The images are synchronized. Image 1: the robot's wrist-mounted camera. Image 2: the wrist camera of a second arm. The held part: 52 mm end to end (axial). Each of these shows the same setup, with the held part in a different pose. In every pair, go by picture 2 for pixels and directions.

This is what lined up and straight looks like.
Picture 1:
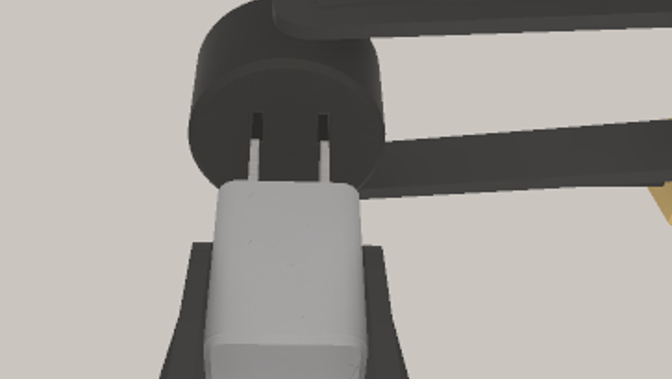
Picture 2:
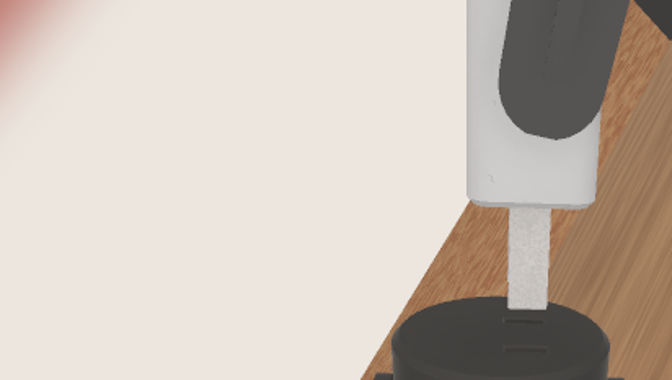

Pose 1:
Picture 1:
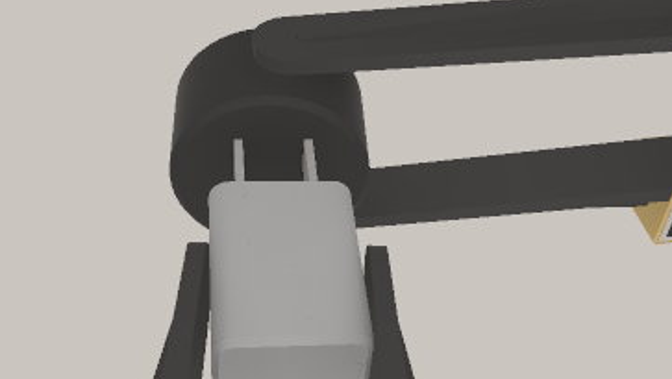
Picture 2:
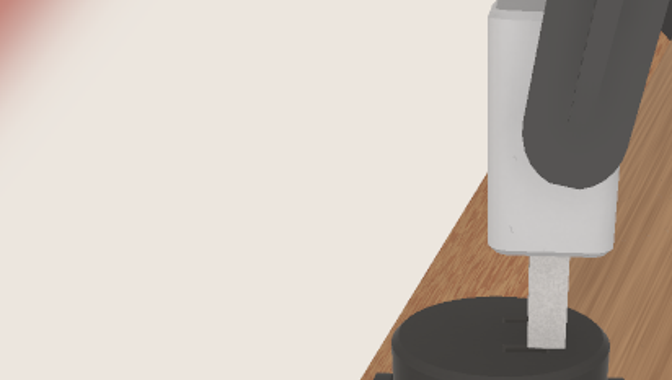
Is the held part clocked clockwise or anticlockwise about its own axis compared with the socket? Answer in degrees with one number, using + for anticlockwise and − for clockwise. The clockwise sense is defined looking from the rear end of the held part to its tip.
-2
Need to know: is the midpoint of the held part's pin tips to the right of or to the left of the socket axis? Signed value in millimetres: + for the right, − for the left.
+3.6
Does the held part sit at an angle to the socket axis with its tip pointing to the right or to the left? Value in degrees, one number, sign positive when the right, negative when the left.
0
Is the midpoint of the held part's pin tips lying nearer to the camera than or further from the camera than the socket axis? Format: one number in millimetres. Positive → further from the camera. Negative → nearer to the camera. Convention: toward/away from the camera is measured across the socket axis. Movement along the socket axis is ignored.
+0.3
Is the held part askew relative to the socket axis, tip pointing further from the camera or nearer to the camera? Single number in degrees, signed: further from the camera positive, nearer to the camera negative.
+3
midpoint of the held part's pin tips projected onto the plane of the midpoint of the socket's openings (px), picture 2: (545, 334)

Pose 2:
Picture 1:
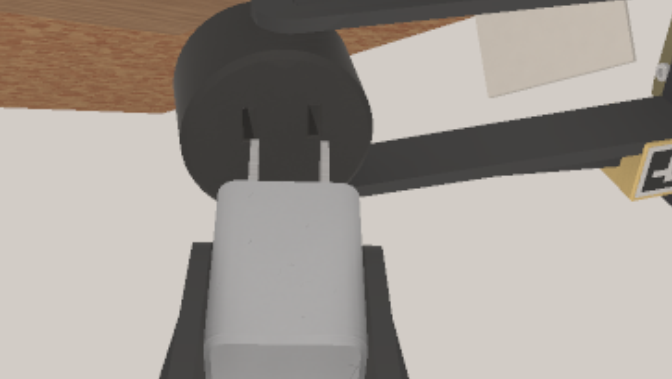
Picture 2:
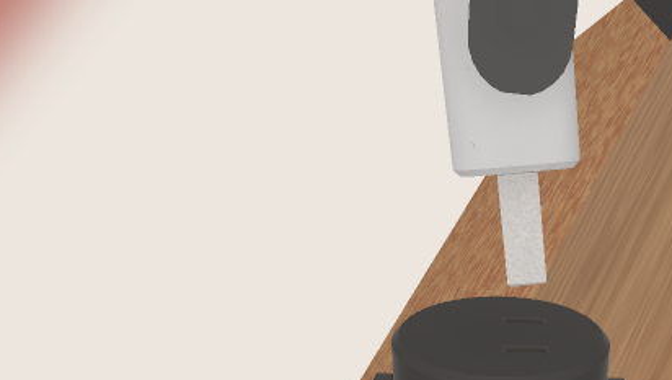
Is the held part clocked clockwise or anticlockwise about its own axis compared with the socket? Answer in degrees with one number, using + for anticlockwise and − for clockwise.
0
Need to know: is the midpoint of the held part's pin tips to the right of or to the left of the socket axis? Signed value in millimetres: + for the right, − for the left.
0.0
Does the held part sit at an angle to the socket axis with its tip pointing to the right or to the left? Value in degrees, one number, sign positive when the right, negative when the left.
+7
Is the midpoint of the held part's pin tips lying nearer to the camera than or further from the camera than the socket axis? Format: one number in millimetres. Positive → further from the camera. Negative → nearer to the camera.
0.0
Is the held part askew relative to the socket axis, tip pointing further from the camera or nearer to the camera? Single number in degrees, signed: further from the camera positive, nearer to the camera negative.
-9
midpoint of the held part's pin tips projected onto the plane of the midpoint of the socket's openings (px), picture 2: (524, 333)

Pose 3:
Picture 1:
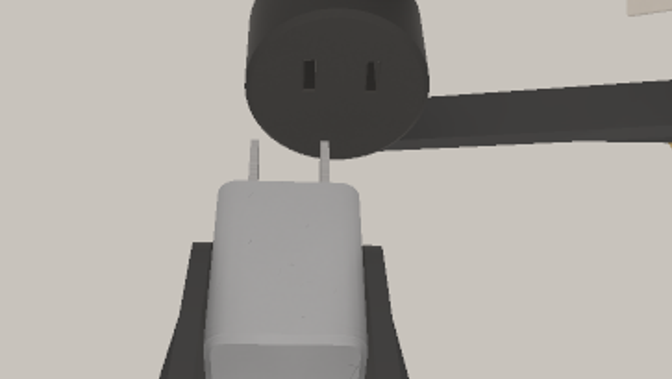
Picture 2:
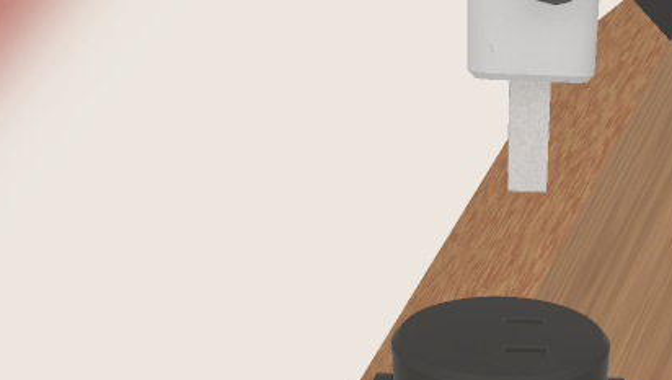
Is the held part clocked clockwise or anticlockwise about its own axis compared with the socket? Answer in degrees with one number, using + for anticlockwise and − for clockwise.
0
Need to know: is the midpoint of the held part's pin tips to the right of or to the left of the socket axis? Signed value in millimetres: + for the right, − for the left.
-0.6
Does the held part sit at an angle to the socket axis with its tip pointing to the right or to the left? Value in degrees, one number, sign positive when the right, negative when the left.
0
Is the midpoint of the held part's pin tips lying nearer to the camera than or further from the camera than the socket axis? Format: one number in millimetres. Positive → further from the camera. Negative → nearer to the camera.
+10.1
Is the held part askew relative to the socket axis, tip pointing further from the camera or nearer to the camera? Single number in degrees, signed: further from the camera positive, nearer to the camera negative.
0
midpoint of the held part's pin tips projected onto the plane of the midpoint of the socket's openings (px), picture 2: (522, 312)

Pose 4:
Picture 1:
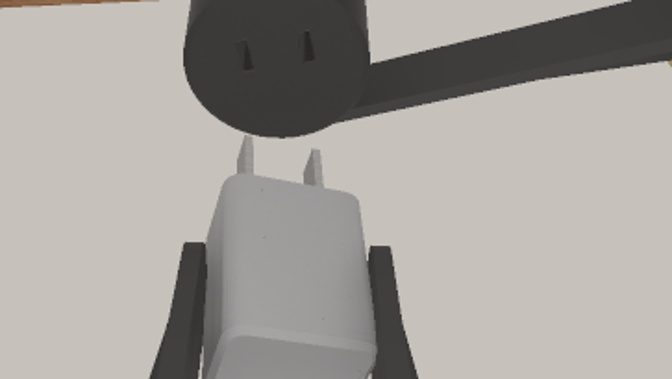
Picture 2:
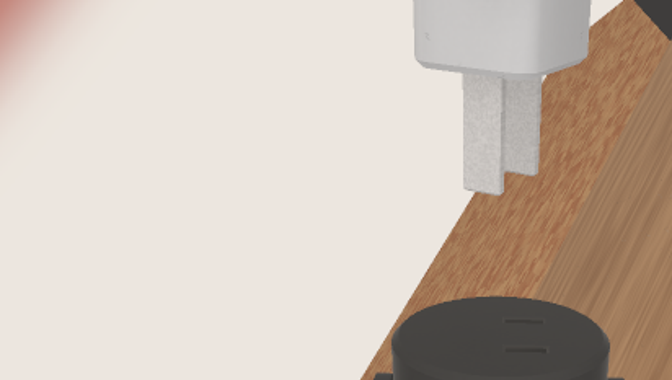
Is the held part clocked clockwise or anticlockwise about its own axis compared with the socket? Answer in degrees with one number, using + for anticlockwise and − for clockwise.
-27
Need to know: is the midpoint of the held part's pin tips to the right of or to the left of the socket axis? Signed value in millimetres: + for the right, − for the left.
-4.5
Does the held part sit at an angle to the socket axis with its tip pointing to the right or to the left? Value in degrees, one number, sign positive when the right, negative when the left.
0
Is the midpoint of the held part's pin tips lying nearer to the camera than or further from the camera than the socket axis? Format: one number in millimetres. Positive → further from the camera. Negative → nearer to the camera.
-0.3
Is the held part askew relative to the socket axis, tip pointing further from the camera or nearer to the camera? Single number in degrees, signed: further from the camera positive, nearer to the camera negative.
+3
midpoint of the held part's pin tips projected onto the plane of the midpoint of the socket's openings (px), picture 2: (499, 333)
